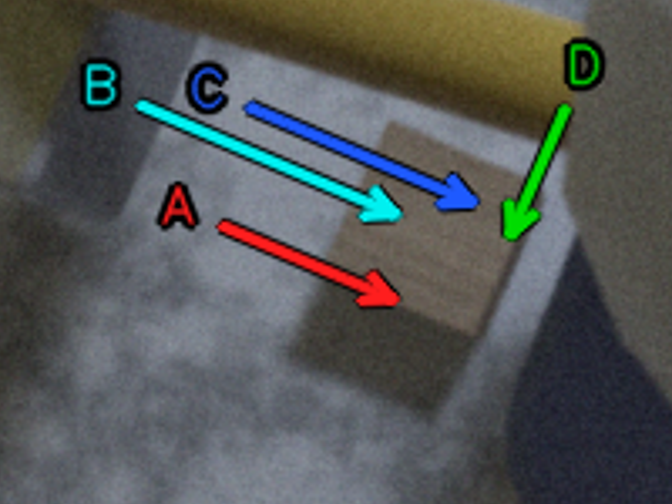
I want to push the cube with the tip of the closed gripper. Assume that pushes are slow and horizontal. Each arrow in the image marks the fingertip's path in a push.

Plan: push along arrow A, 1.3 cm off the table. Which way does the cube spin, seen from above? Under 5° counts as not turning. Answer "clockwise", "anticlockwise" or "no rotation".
anticlockwise
